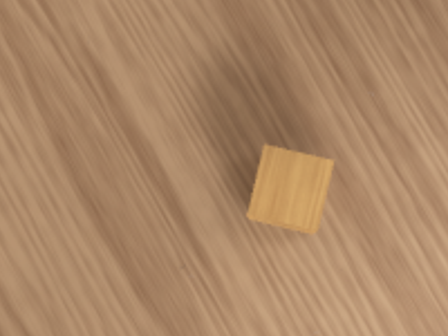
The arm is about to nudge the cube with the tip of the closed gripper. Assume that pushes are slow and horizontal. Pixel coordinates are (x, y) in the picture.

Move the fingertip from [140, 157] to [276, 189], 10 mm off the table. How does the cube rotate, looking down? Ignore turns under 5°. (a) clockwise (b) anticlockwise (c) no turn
c
